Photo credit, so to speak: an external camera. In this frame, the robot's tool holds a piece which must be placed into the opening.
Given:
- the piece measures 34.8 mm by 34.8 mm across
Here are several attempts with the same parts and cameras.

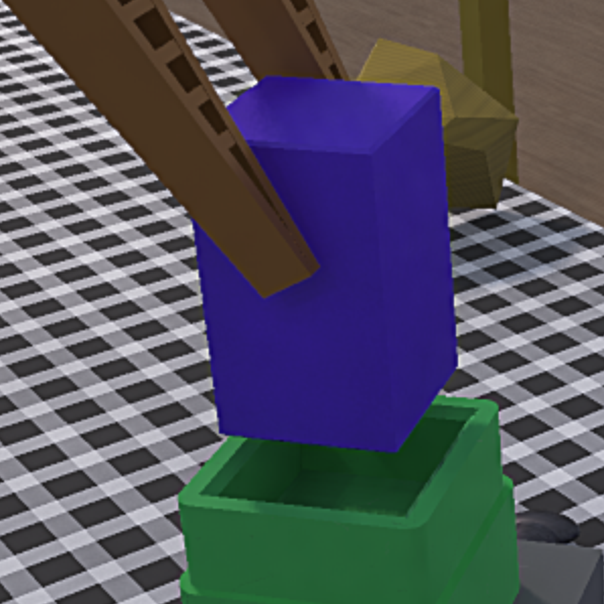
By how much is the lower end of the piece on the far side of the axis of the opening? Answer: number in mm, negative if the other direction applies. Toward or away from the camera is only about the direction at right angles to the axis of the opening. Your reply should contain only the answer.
4.7
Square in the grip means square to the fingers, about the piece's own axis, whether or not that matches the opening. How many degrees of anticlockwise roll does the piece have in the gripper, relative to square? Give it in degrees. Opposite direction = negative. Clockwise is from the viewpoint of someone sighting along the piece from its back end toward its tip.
0
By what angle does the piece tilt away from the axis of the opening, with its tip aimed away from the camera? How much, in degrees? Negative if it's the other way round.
0
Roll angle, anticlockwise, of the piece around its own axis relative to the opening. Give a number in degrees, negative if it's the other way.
0
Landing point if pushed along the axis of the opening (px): (346, 437)

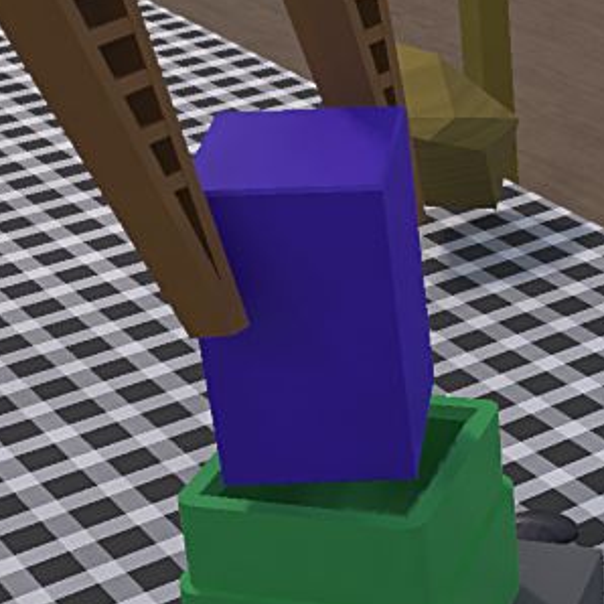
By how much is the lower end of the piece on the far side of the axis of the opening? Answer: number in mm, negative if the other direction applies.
-1.9
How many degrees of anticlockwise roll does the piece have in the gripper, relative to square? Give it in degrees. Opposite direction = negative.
31
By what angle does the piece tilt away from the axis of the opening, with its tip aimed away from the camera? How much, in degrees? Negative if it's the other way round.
3
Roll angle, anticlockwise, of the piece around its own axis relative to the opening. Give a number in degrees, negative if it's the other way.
14
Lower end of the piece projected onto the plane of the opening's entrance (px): (336, 455)

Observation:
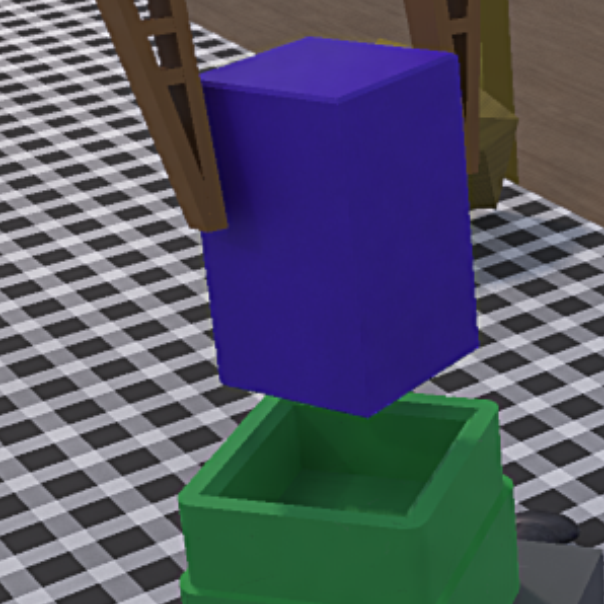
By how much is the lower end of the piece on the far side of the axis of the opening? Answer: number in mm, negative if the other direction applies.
4.1
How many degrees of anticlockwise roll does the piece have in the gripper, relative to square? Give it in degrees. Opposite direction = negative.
29
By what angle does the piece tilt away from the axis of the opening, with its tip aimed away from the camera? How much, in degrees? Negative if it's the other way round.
-4
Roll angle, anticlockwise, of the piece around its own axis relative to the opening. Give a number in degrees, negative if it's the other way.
-16
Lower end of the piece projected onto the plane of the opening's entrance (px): (359, 437)

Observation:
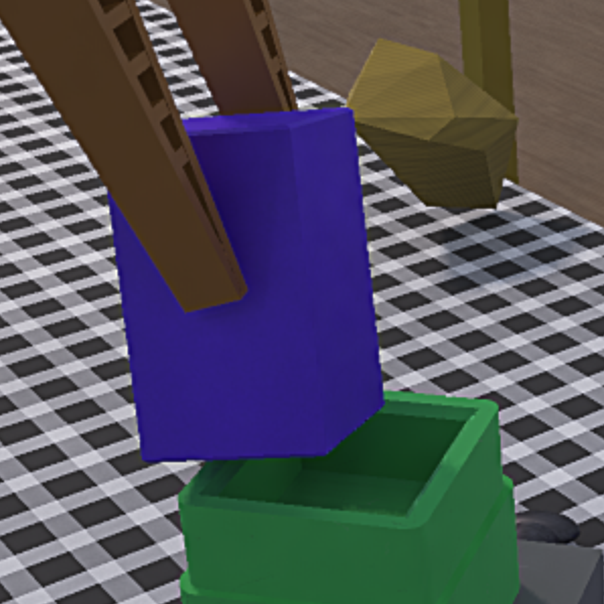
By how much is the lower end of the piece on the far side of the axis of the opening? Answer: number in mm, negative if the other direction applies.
-1.1
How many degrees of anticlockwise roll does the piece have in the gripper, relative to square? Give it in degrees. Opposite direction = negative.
1
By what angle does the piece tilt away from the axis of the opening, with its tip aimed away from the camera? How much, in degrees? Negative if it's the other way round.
-16
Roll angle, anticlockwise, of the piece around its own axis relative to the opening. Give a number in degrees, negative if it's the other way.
5
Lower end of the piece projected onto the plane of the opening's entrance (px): (272, 462)

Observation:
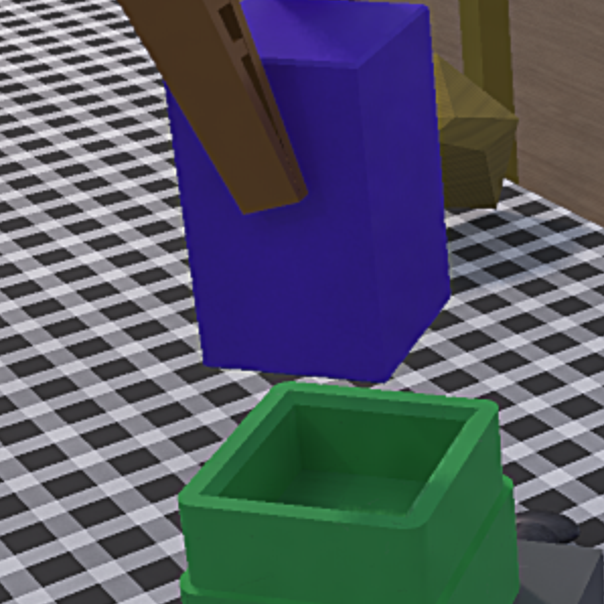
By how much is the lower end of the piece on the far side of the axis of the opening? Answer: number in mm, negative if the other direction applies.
0.0
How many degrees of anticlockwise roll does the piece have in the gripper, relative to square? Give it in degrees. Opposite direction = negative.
0
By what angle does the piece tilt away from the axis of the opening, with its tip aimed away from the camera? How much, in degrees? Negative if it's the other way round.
0
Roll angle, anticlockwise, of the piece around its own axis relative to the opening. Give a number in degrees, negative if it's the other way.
0
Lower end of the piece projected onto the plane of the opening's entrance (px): (344, 449)

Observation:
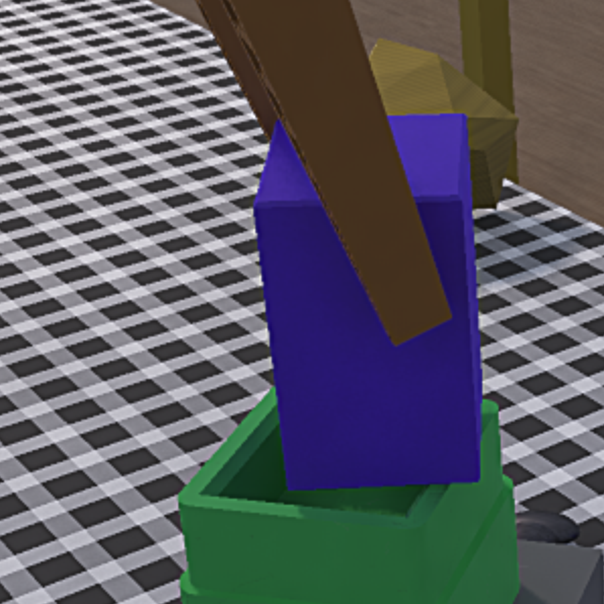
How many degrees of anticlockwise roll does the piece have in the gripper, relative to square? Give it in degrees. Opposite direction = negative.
-20
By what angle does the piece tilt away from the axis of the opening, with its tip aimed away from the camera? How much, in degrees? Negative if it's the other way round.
4
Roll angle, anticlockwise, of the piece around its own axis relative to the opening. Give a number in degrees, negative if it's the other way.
17
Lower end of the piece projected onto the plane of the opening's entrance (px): (391, 448)

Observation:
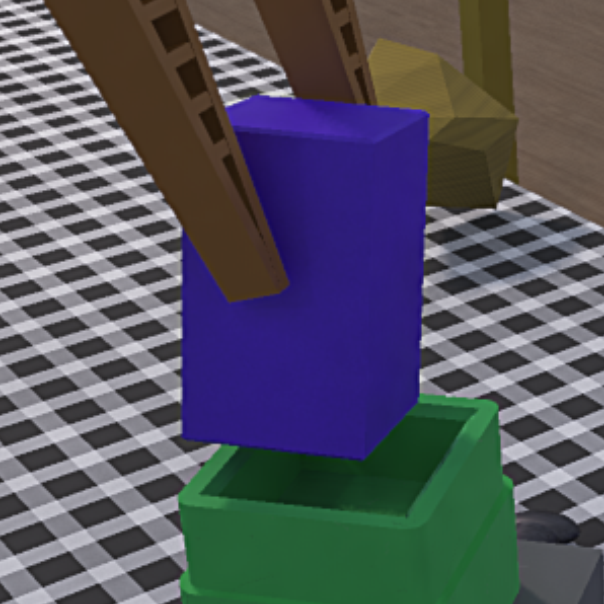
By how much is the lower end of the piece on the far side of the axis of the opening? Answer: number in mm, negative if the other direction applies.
2.7
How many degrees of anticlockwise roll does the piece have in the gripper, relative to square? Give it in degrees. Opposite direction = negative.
10
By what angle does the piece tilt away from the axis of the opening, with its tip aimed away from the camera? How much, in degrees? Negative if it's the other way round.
-9
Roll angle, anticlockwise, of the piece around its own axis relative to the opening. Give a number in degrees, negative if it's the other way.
4
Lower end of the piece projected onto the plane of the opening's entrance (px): (307, 447)

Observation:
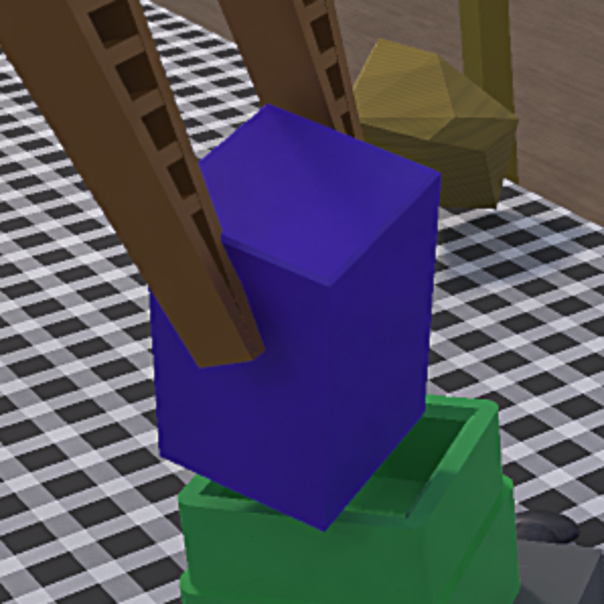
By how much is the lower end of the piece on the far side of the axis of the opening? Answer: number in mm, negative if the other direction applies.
-7.2
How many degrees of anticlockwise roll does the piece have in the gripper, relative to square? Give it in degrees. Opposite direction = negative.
-2
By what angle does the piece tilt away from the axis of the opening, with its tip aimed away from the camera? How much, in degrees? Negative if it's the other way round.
17
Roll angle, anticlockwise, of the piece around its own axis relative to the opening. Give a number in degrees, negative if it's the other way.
-11
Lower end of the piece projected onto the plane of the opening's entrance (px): (300, 474)
